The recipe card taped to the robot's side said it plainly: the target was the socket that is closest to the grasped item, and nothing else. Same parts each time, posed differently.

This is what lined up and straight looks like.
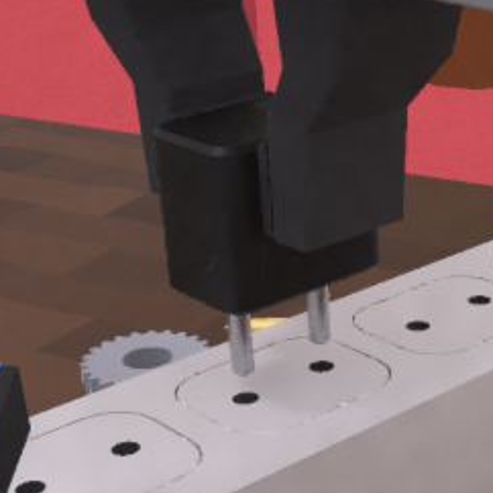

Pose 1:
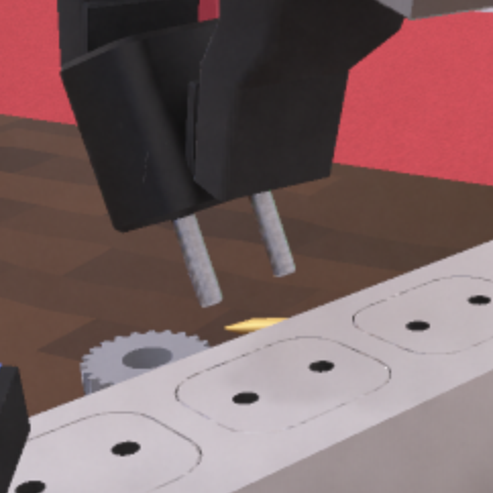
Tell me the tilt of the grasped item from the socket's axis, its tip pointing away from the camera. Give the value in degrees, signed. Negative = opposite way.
-17
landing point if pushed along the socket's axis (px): (258,393)
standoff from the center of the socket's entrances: 21.8 mm

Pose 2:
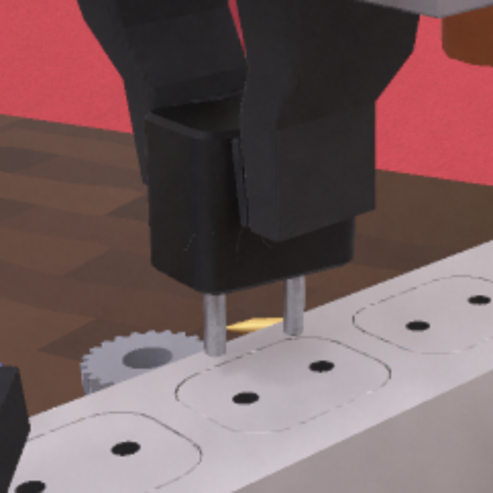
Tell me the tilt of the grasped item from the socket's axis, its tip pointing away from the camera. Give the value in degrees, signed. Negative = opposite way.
-2
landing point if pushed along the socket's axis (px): (256,358)
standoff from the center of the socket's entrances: 3.4 mm

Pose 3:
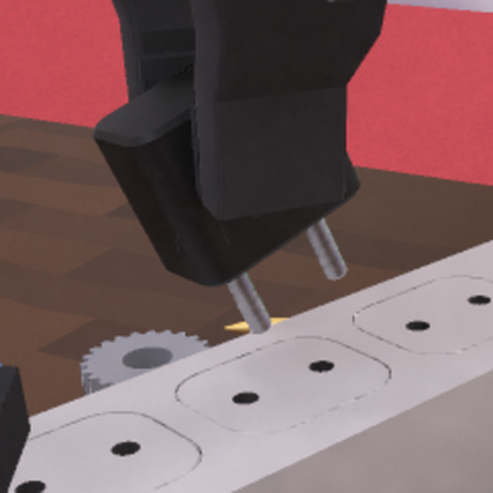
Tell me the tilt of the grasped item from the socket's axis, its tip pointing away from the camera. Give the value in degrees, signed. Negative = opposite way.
4
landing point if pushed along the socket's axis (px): (305,370)
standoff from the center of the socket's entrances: 15.0 mm

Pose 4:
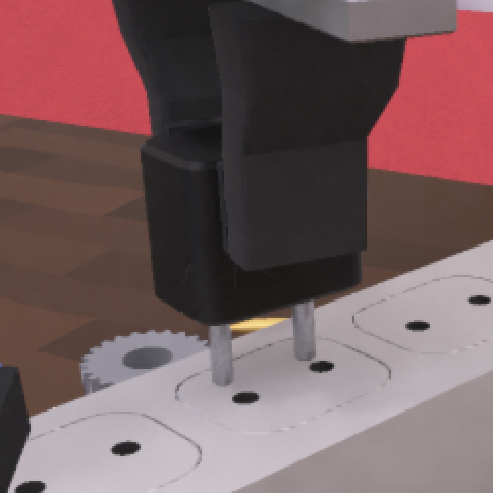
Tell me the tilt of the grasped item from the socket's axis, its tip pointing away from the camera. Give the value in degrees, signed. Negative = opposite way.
-2
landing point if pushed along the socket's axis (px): (265,371)
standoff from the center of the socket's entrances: 0.5 mm

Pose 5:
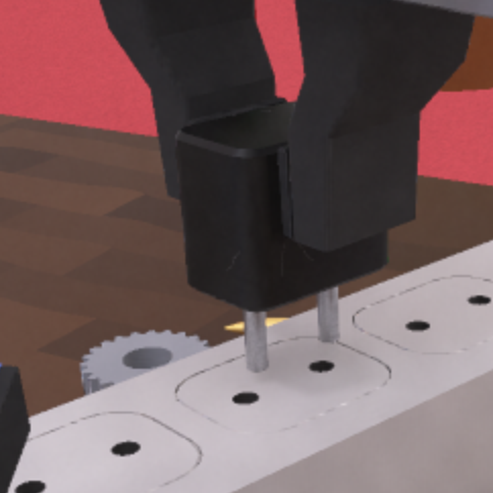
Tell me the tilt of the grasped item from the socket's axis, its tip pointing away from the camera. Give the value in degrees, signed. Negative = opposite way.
-1
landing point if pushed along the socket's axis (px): (294,363)
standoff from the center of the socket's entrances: 2.1 mm

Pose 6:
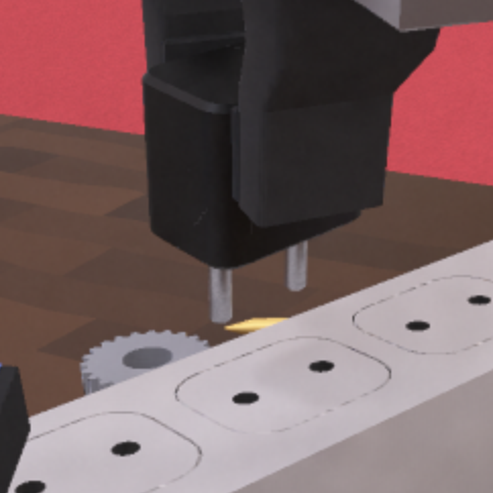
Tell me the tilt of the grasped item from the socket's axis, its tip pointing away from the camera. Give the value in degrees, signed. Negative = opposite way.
7
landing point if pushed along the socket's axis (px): (264,374)
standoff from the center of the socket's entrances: 15.6 mm

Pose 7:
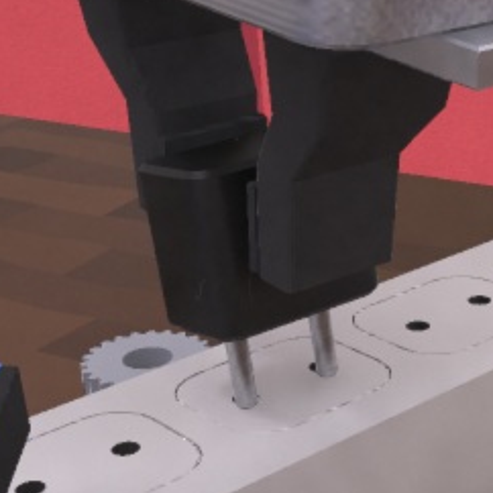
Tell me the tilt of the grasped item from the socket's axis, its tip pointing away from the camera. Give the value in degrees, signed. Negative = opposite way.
-7
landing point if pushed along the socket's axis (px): (289,393)
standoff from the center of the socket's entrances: 0.8 mm
